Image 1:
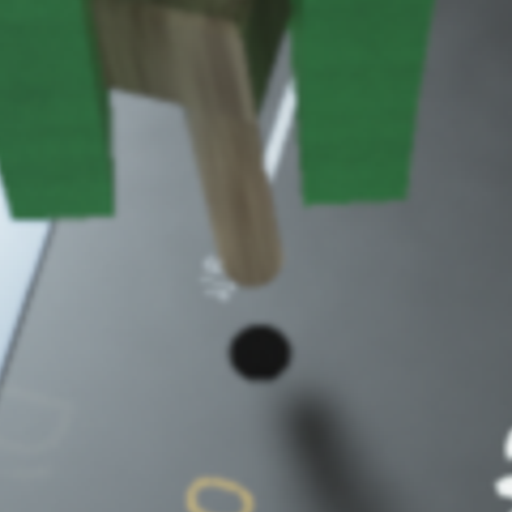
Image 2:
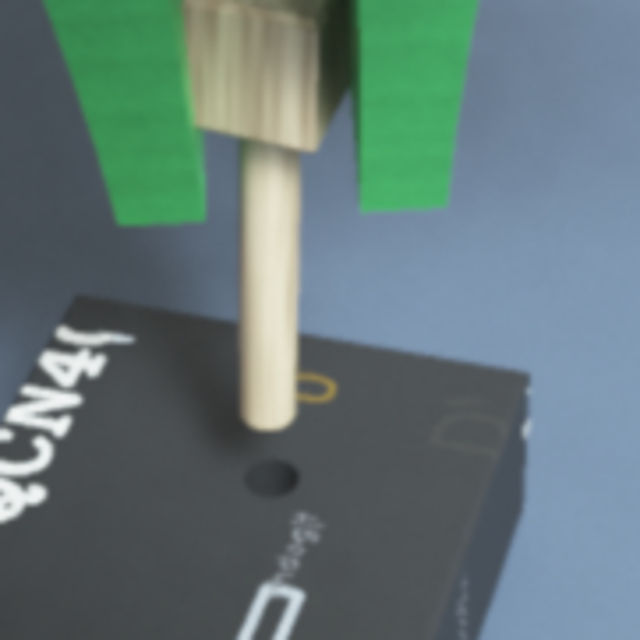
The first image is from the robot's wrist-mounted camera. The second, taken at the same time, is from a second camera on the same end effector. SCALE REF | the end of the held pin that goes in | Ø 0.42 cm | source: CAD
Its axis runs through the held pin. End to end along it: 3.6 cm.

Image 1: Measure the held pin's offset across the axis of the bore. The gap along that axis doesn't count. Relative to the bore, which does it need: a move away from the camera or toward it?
toward

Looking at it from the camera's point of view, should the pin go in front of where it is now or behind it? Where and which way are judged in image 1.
front

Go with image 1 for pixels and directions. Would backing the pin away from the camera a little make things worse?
Yes

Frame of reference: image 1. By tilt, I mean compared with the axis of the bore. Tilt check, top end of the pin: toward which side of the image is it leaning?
Left

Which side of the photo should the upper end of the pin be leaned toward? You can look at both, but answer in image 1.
The right.
